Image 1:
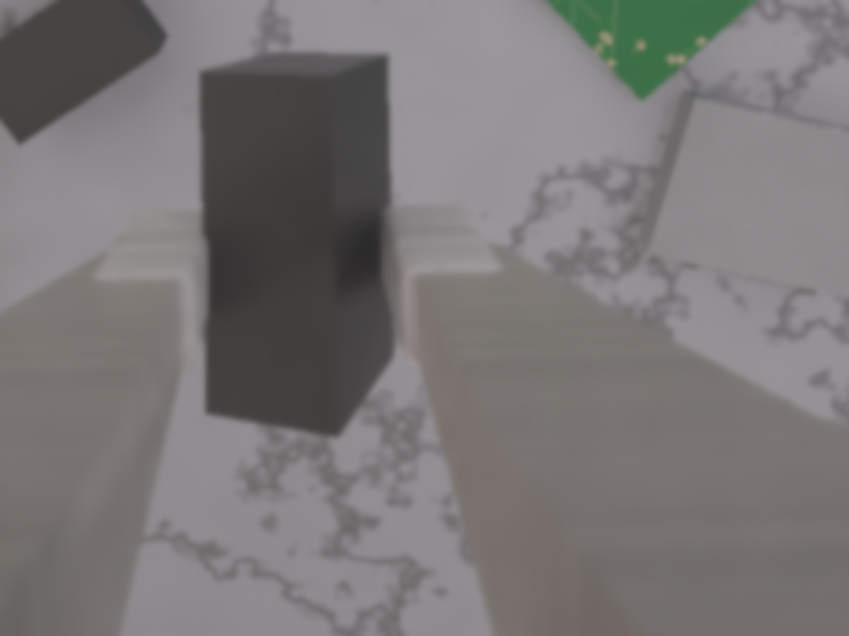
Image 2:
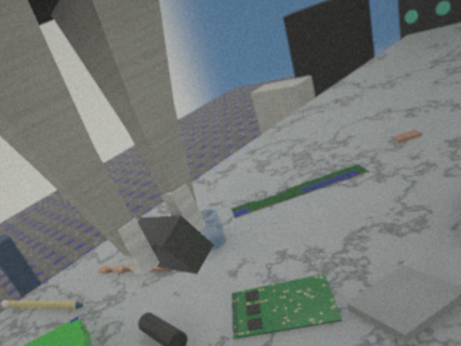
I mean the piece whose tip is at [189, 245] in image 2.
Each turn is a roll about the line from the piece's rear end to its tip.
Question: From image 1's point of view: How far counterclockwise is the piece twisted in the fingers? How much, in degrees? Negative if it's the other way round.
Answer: -22

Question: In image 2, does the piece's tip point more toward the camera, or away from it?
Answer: toward

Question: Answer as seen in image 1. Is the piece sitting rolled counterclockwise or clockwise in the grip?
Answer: clockwise

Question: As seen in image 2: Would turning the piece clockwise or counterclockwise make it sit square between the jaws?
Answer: clockwise
